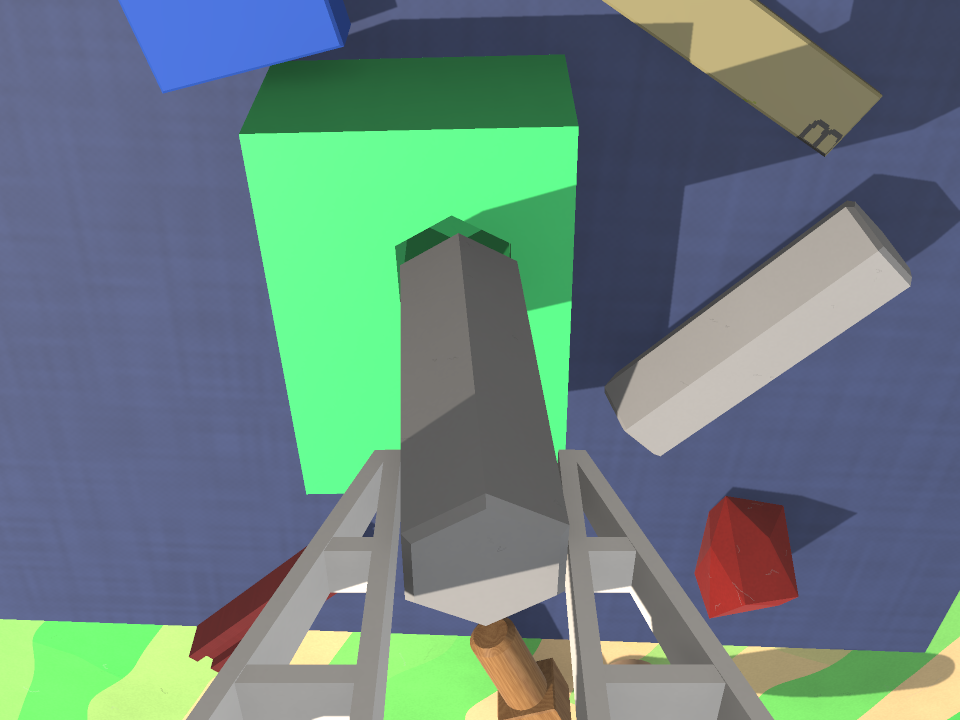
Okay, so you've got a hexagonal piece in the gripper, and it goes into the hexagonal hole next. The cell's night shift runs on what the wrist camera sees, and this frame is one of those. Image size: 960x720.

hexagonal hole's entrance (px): (454, 273)
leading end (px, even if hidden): (459, 288)
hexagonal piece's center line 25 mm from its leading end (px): (466, 369)
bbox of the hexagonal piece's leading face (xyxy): [407, 240, 509, 334]
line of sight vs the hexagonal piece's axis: 31°
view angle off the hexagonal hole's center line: 33°
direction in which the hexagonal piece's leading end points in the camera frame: [-0.07, -0.58, 0.81]
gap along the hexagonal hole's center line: 4.9 mm
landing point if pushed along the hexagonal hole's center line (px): (459, 274)
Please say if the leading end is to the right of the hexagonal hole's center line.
yes
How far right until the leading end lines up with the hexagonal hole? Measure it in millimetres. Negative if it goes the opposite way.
-1.0
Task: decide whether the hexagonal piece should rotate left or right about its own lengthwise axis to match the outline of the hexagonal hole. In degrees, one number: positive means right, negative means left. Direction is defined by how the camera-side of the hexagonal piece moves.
-1
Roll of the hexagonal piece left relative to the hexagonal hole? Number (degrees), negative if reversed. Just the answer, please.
-1
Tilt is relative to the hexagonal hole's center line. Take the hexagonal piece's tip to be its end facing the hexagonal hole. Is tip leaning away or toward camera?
away
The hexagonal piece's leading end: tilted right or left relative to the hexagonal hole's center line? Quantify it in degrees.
4° left
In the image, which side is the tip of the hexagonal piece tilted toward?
Left
